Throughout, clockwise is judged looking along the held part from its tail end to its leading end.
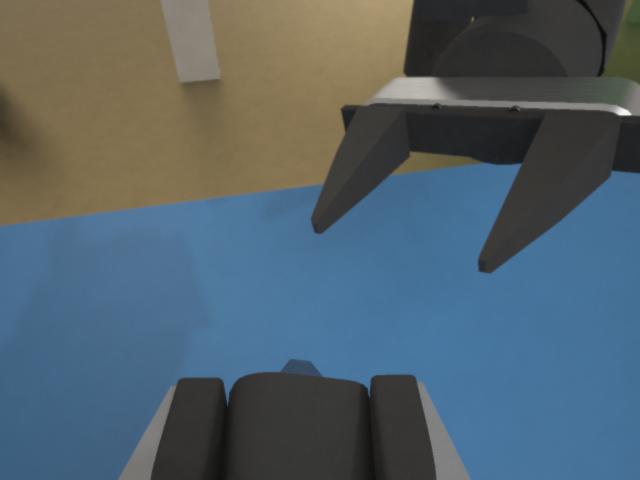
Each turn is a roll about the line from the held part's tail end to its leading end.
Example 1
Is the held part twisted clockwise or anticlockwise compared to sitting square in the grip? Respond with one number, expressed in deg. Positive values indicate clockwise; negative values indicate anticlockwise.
19
